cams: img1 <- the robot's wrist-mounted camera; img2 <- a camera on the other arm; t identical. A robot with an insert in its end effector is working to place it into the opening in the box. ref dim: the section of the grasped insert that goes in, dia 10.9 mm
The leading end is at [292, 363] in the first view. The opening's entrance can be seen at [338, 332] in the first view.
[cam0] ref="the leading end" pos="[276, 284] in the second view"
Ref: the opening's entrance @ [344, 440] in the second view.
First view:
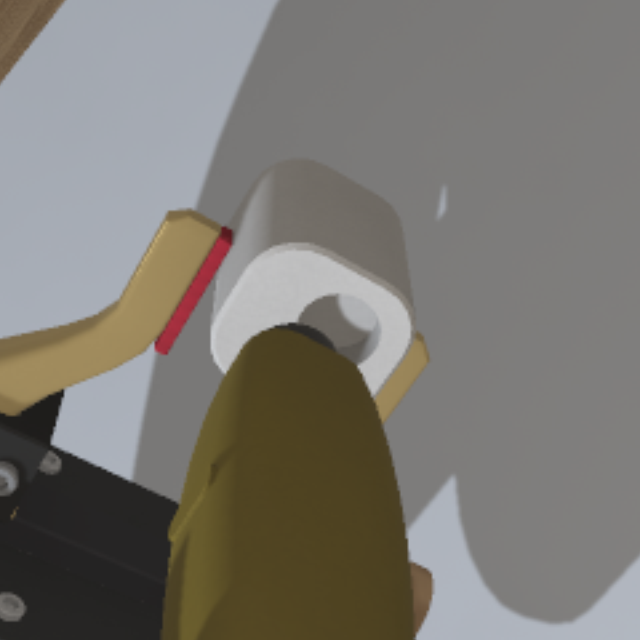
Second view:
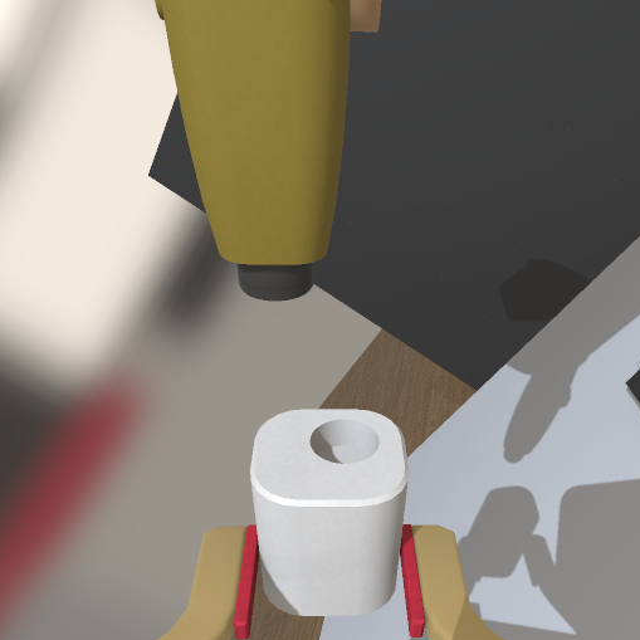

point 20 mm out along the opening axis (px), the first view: [341, 412]
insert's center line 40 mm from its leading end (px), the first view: [288, 591]
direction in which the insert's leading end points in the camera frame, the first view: [-0.01, -0.60, 0.80]
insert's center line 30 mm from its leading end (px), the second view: [261, 37]
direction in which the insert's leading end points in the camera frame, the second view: [-0.02, 0.75, 0.66]
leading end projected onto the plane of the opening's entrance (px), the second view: [285, 419]
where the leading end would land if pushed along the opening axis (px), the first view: [293, 264]
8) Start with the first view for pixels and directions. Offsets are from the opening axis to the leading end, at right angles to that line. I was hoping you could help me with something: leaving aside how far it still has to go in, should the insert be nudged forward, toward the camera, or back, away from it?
back
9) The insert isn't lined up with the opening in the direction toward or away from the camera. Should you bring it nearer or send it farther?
Farther
